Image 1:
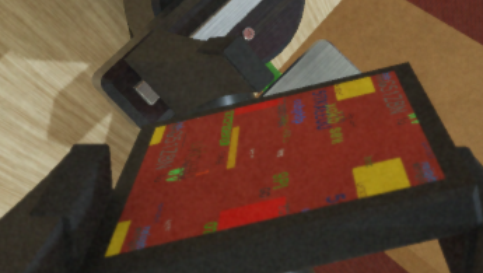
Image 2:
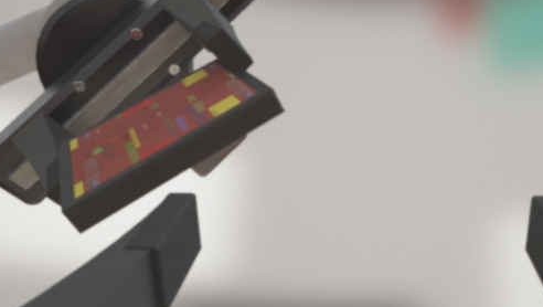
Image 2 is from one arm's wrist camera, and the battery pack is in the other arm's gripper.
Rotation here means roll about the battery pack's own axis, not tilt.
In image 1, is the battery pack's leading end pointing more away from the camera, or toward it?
Away
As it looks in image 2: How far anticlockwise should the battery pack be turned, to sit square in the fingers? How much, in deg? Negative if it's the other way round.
15
